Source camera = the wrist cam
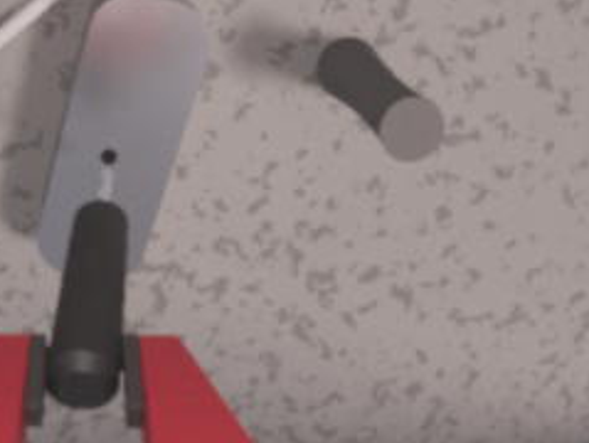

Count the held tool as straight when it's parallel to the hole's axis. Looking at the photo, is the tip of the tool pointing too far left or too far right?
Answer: It's pointing too far right.
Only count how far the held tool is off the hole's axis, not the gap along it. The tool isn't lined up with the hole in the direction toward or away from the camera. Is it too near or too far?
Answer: Too near
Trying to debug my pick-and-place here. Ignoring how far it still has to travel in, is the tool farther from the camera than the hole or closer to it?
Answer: Closer
